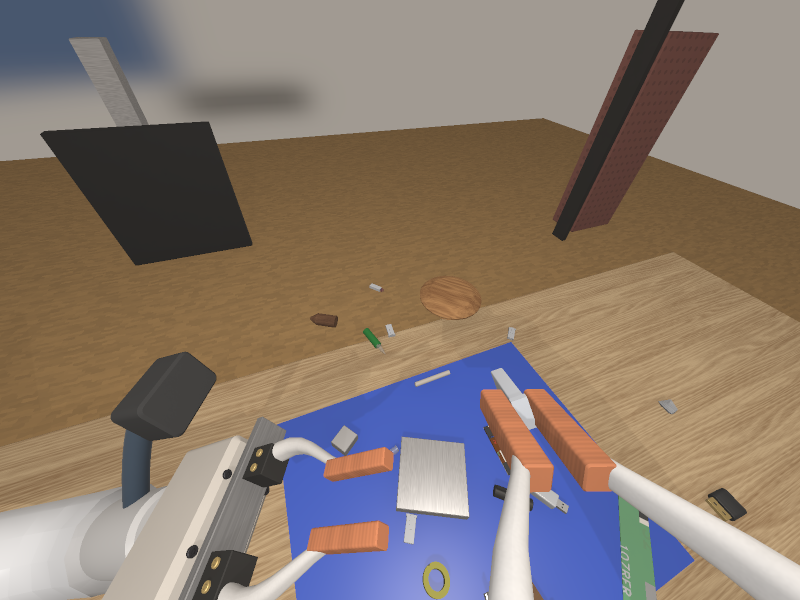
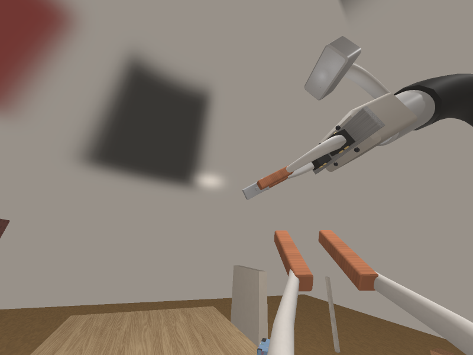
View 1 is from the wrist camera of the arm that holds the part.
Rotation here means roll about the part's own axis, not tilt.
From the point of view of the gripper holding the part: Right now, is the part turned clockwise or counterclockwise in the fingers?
Counterclockwise
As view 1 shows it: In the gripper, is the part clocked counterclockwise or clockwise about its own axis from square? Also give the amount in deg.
Counterclockwise, 22°
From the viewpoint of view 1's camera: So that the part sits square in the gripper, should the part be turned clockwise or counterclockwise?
Clockwise
